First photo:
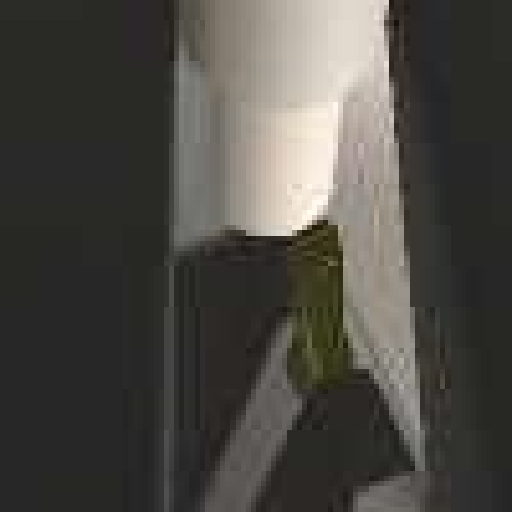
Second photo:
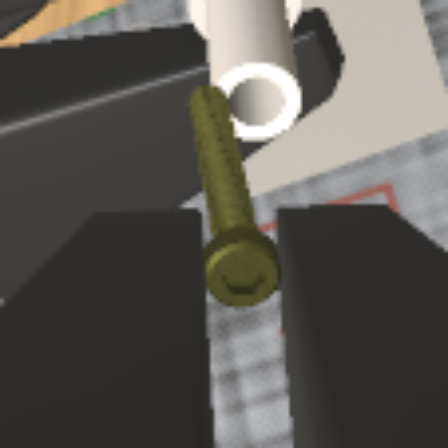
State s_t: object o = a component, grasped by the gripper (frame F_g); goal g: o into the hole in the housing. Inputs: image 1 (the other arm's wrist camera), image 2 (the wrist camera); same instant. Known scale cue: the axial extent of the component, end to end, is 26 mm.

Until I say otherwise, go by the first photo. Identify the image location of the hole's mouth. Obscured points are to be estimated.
(270, 179)
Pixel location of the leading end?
(314, 242)
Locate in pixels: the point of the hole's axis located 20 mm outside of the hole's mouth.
(261, 317)
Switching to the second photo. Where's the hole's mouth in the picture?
(256, 102)
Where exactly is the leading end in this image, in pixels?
(208, 101)
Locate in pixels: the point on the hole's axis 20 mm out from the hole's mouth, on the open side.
(274, 253)
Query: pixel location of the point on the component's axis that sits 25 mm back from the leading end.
(242, 271)
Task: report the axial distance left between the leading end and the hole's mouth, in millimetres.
1.6 mm
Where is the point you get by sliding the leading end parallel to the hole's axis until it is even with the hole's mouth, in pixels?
(207, 90)
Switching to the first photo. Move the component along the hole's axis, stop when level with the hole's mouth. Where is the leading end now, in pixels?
(316, 230)
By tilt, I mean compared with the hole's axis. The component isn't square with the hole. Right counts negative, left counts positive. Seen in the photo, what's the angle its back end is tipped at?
-3°
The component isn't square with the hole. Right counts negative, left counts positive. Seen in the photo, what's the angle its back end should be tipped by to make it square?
3°
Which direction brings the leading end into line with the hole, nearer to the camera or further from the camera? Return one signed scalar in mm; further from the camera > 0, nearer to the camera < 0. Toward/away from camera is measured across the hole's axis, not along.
2.7
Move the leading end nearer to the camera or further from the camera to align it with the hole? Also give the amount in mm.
further, 2.7 mm
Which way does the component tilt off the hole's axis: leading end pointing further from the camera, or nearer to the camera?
nearer
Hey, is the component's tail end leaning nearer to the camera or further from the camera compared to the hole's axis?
further
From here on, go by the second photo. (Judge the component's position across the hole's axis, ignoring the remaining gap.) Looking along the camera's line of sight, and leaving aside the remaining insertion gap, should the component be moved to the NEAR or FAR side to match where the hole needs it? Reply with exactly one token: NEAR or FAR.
FAR
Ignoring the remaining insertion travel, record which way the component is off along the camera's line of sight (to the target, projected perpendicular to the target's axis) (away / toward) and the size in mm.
Toward, 1.4 mm
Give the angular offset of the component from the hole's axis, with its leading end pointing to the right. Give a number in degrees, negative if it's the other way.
-3
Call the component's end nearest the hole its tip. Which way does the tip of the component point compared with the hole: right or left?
Left
